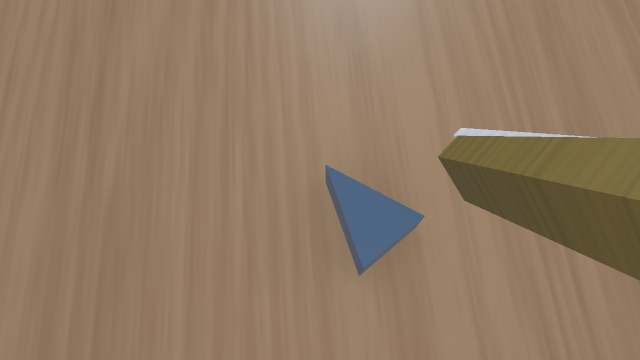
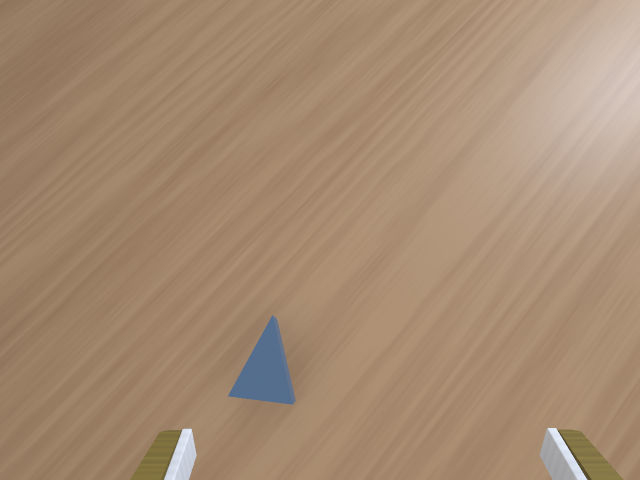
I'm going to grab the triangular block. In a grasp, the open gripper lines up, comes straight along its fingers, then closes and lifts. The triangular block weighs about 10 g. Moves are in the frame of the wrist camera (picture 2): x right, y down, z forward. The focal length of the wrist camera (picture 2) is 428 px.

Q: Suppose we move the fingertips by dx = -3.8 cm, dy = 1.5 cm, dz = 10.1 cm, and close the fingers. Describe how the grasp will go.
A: It's held firmly, and lifts cleanly.

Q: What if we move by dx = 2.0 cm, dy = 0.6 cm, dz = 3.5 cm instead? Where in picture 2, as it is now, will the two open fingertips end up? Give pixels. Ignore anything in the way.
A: (284, 409) and (547, 409)

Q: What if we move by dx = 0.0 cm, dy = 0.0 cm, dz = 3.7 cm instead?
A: (225, 391) and (486, 390)
